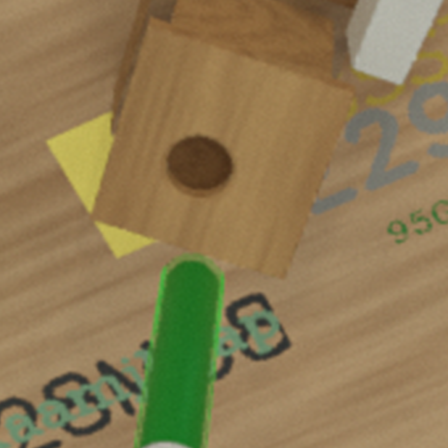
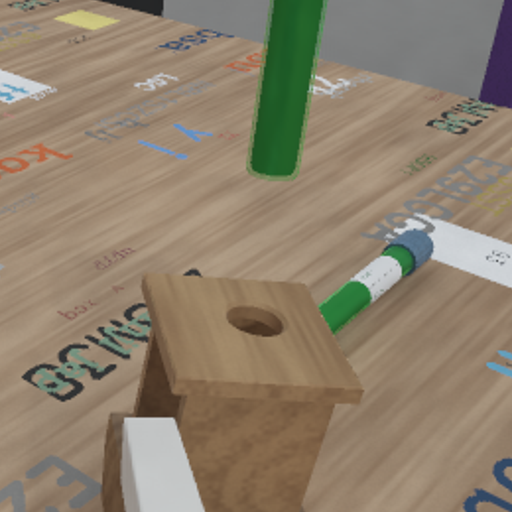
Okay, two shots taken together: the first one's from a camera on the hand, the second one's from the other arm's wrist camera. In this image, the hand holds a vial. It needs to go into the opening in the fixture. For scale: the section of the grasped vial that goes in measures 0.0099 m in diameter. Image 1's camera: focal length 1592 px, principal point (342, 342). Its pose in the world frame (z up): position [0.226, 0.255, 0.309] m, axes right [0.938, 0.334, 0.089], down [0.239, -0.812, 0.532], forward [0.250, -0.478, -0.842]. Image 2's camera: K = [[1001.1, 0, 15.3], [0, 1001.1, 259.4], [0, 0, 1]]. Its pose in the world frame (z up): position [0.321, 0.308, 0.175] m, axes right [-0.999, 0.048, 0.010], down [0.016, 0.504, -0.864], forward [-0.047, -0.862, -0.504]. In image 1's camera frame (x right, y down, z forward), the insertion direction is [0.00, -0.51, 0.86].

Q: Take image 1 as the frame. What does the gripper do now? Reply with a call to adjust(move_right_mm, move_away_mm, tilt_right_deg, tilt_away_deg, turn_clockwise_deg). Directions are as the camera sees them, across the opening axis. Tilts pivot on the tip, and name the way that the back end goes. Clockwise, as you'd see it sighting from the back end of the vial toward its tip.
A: adjust(-2.2, -4.3, -2, -8, 0)
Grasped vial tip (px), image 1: (193, 276)
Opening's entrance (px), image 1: (199, 169)
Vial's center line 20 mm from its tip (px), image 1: (182, 358)
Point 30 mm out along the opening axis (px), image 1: (183, 250)
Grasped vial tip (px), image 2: (271, 174)
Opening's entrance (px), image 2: (255, 317)
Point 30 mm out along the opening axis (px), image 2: (291, 184)
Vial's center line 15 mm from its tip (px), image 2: (283, 96)
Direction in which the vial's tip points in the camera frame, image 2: [-0.05, 0.92, 0.38]
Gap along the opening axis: 30.0 mm
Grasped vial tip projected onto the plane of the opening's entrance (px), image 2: (237, 306)
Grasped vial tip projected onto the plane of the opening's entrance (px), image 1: (207, 194)

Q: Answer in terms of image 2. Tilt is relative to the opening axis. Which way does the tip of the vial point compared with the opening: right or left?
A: Right
